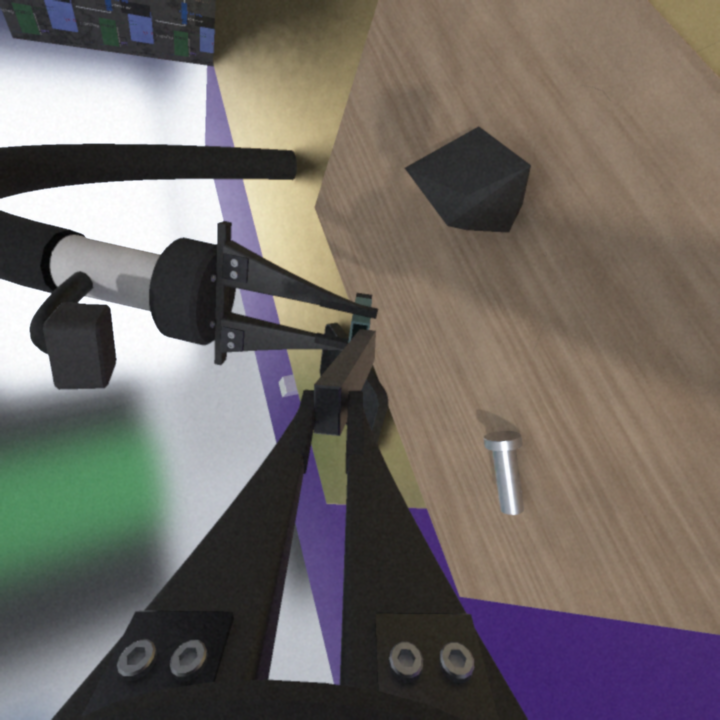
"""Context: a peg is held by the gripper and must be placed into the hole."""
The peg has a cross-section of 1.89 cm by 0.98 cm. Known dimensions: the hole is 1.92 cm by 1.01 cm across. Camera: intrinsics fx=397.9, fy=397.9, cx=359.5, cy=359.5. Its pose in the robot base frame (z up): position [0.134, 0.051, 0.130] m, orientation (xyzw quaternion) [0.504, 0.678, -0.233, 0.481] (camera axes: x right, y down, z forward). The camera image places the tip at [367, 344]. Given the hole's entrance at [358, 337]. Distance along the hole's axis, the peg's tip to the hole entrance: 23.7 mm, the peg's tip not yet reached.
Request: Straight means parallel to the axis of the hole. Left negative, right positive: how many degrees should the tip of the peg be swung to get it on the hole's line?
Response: -7°
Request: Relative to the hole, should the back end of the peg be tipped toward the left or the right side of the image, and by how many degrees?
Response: Toward the right side, 7 degrees
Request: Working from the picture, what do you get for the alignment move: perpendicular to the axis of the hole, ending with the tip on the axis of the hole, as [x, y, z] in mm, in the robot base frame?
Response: [5.9, -3.5, 5.5]
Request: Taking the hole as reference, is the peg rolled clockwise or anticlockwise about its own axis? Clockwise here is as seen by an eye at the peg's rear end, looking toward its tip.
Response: anticlockwise
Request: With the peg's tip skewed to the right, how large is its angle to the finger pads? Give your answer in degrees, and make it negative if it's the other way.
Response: 9
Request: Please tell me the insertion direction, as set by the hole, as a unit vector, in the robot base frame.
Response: [-0.05, -0.86, -0.50]
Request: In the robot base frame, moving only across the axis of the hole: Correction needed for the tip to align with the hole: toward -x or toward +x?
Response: +x
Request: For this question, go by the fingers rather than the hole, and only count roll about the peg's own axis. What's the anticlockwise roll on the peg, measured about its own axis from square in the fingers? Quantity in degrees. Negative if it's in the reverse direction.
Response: -1
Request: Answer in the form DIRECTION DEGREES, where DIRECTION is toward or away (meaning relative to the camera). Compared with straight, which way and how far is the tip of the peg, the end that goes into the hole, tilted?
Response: away 12
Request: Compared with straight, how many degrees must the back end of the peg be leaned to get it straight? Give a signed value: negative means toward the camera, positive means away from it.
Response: +12°
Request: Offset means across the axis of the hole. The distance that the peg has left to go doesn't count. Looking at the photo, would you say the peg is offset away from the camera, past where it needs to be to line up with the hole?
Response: No
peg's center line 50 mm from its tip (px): [353, 367]
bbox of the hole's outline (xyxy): [349, 323, 368, 351]
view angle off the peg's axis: 15°
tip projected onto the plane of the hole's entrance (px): [368, 329]
